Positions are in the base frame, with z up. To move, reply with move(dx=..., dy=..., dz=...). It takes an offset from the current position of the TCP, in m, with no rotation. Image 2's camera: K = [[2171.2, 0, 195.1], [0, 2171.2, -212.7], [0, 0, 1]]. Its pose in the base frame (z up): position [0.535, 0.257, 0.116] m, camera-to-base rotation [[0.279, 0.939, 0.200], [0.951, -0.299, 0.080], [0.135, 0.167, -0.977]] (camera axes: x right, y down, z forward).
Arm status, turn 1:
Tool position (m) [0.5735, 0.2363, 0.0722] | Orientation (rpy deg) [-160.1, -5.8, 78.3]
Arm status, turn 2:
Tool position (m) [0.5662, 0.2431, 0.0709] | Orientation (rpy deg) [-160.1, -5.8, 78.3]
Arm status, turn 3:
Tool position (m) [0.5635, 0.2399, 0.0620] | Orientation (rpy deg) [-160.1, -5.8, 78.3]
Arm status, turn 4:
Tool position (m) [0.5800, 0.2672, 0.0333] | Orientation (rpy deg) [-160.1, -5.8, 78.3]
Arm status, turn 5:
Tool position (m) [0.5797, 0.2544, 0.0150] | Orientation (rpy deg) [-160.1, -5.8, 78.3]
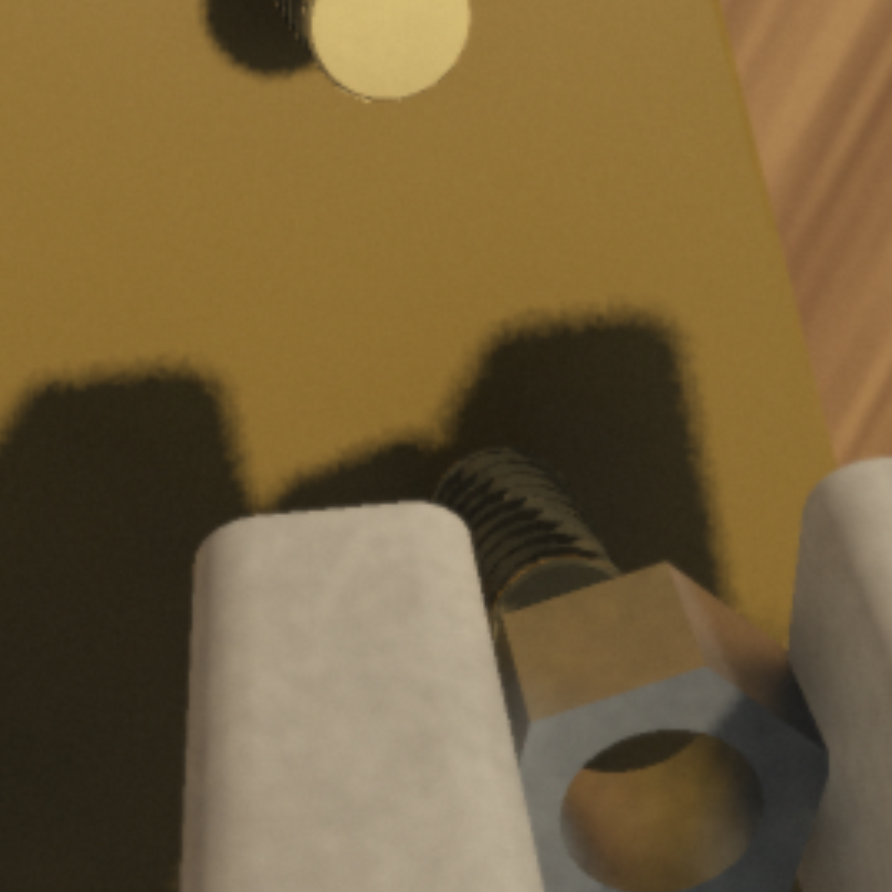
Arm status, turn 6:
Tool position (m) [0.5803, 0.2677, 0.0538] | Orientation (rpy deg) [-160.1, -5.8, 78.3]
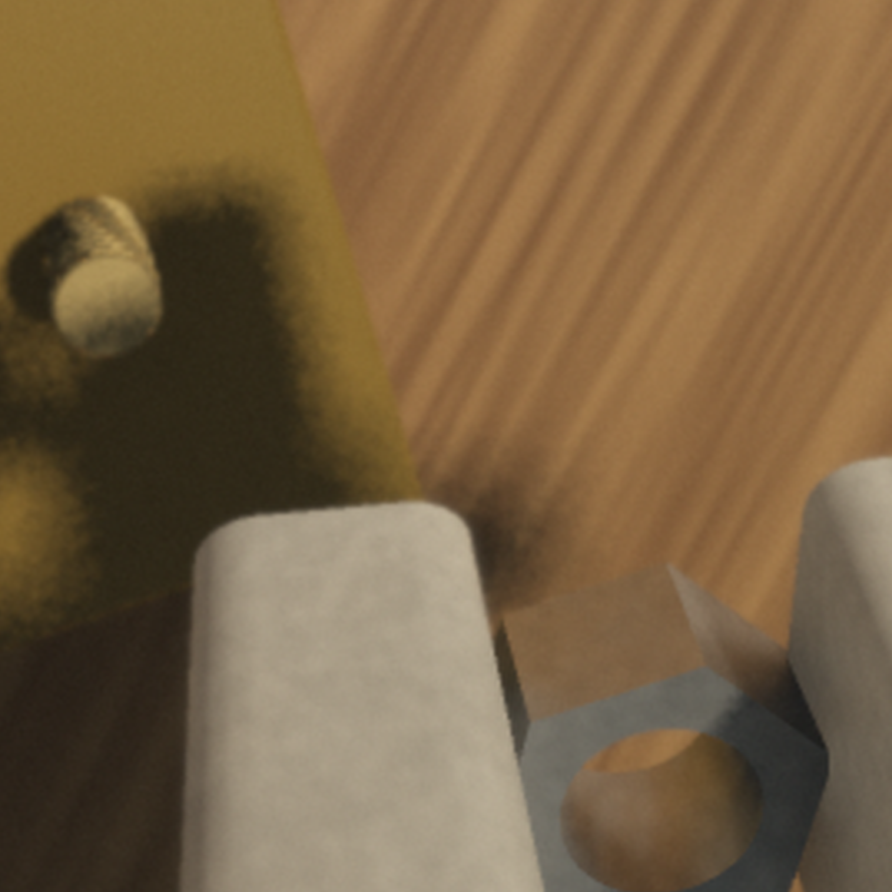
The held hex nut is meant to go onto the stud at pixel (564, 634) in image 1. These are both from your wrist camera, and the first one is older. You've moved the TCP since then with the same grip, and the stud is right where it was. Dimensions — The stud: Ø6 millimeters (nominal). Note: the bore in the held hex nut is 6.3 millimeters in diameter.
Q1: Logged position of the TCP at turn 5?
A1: [0.5797, 0.2544, 0.0150]
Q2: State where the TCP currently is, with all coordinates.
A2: [0.5803, 0.2677, 0.0538]
